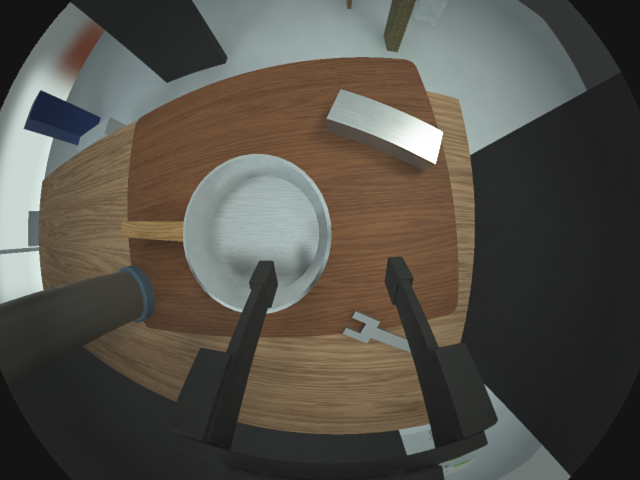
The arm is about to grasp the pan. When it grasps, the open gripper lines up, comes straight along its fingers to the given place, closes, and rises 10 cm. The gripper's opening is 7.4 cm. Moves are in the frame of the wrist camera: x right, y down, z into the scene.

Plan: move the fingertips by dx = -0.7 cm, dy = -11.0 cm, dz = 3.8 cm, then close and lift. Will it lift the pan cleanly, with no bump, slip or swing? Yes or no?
No

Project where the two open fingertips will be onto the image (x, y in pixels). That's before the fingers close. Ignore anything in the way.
(279, 144) and (361, 140)

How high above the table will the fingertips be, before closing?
5.3 cm

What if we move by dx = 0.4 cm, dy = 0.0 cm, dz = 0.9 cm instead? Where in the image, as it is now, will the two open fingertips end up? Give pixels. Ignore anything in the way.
(284, 271) and (387, 268)

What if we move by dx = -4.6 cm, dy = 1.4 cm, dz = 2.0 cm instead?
(228, 284) and (318, 286)

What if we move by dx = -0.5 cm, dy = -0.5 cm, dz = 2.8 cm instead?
(277, 261) and (369, 259)

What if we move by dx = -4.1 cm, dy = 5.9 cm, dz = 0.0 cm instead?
(228, 345) and (324, 352)

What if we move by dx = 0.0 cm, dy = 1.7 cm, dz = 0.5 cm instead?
(278, 296) and (382, 293)

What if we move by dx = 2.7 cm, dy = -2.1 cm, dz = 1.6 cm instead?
(316, 242) and (412, 239)

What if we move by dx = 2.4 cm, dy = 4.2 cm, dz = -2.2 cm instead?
(310, 345) and (426, 337)

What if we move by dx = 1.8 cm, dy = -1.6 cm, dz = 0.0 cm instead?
(303, 250) and (411, 247)
